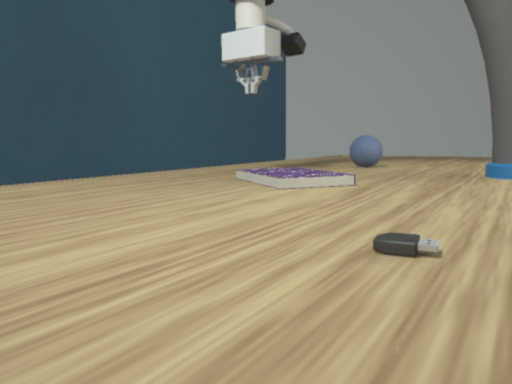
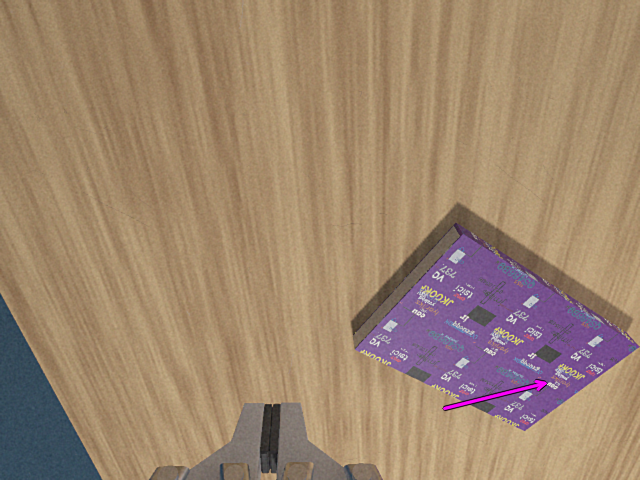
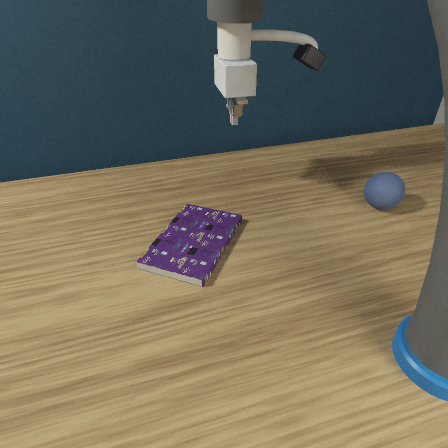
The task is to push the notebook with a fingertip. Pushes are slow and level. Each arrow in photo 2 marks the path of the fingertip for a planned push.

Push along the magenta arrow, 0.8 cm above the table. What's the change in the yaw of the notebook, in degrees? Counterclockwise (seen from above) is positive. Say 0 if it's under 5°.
27

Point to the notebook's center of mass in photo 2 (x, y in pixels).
[494, 340]
